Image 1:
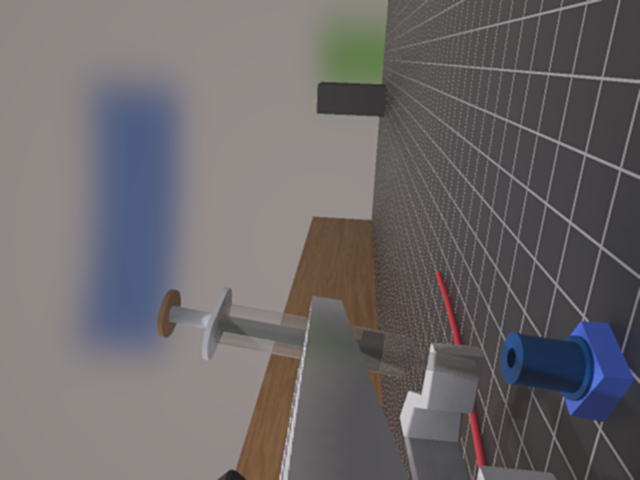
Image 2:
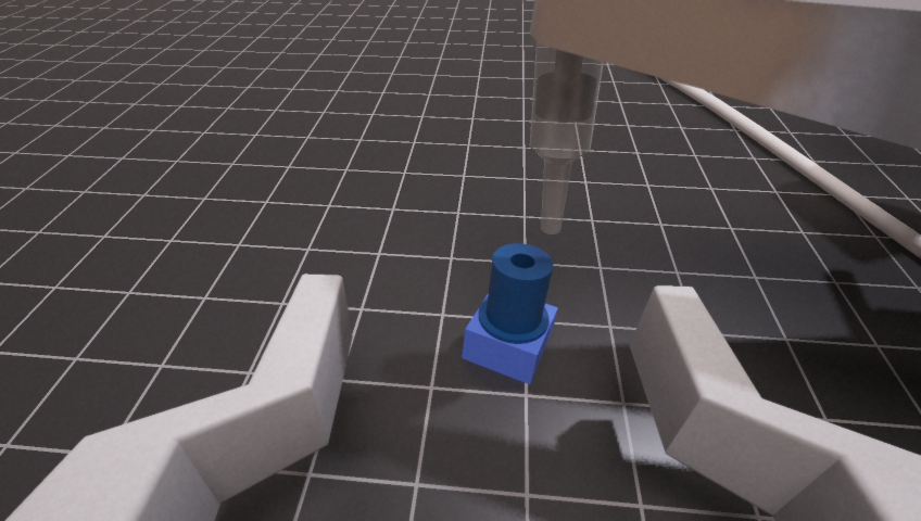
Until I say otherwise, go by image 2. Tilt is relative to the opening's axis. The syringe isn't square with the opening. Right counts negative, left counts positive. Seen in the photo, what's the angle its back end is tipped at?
4°

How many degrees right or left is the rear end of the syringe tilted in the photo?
4° left.

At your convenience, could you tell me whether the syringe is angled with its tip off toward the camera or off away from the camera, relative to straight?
Away

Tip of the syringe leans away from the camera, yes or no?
Yes

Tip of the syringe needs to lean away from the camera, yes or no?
No

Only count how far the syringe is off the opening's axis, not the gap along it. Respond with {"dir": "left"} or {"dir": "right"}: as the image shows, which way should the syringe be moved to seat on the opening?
{"dir": "left"}

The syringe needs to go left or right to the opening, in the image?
Left

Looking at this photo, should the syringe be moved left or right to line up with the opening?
It should be moved left.

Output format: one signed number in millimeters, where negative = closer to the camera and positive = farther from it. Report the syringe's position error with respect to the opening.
-2.2

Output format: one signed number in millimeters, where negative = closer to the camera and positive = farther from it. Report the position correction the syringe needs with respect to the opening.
2.2
